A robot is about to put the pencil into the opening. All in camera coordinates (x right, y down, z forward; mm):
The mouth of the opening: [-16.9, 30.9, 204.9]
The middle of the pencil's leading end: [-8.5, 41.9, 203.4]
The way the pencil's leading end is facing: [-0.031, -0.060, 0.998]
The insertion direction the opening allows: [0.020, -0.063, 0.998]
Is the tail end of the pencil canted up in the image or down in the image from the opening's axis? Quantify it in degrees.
up, 0.2°
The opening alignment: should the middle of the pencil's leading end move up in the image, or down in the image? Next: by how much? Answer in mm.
up, 10.9 mm
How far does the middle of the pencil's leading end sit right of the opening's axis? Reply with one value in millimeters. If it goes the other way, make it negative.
8.5
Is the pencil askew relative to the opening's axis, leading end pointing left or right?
left
